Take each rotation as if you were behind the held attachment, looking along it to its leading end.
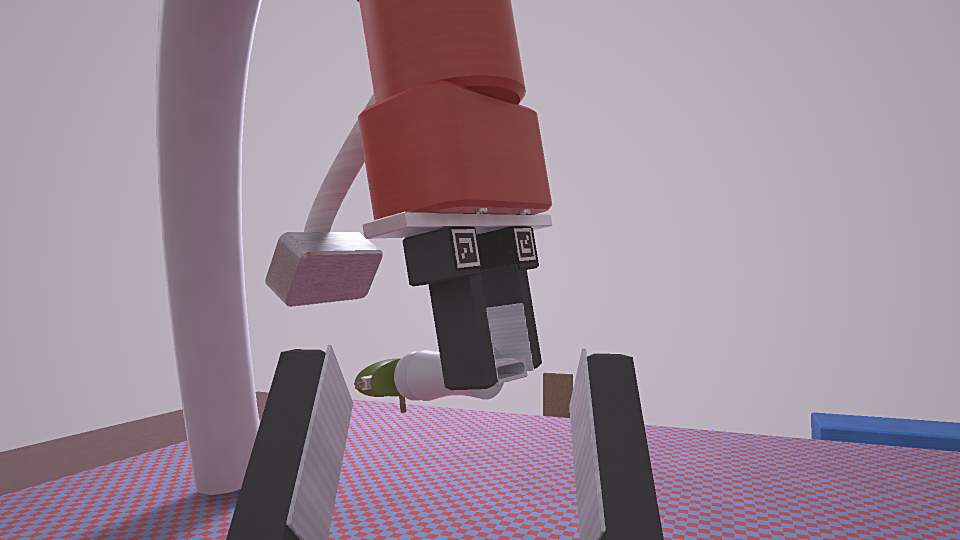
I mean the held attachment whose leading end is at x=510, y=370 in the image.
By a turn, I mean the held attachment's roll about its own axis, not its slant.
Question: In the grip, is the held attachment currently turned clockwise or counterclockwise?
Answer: Counterclockwise
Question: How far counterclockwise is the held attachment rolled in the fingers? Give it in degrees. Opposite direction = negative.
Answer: 5
